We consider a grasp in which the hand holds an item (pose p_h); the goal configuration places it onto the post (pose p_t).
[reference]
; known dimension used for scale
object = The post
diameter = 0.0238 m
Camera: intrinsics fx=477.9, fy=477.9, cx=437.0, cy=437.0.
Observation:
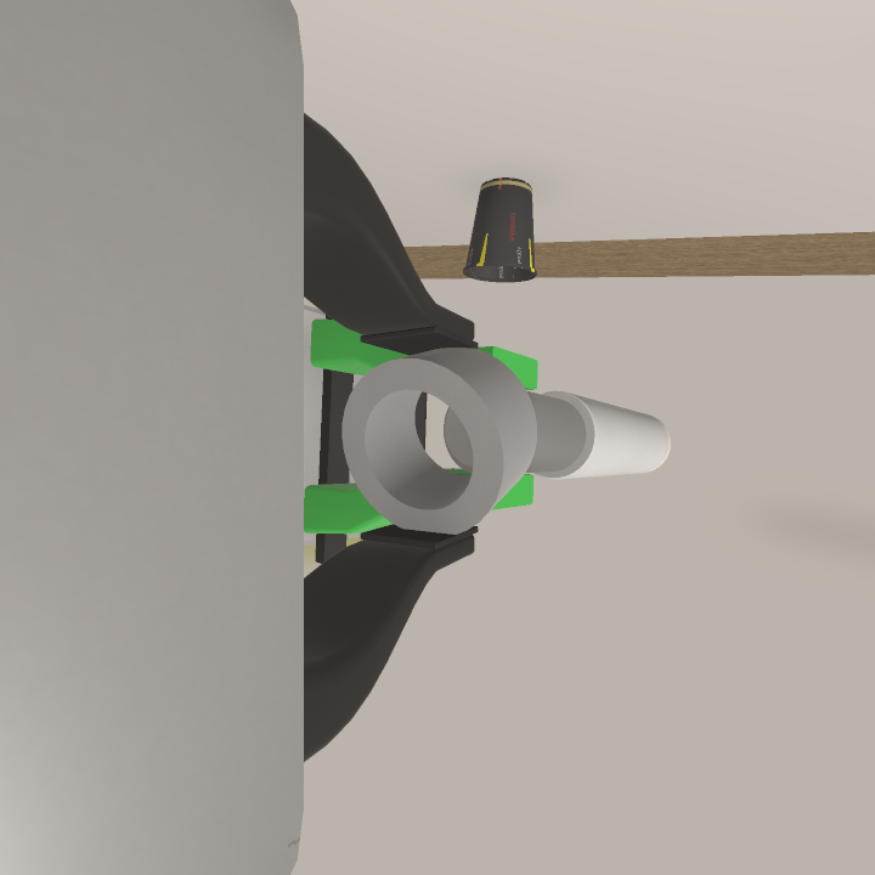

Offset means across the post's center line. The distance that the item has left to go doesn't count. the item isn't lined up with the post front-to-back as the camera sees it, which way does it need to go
back, away from the camera
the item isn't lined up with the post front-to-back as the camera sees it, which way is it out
forward, toward the camera
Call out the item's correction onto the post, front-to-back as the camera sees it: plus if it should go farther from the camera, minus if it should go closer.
+2 mm
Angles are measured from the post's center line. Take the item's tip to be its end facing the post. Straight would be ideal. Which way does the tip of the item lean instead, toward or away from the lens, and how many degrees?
Away from the lens, 10°
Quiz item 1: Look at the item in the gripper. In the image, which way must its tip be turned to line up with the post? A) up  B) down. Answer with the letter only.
B
